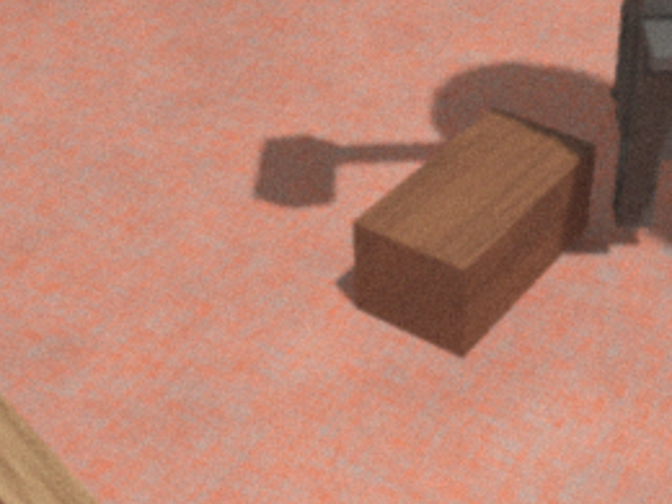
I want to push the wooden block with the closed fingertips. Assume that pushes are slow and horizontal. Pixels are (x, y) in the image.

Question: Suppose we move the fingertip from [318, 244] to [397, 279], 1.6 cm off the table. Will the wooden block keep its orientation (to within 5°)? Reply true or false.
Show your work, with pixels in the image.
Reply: In the image, it goes mostly right.
The center of mass is at [479, 224]. Projected to the push's height, it's at [479, 235].
The push's line passes below the center of mass.
Pushing right, below the center of mass, turns it counterclockwise.
Answer: false
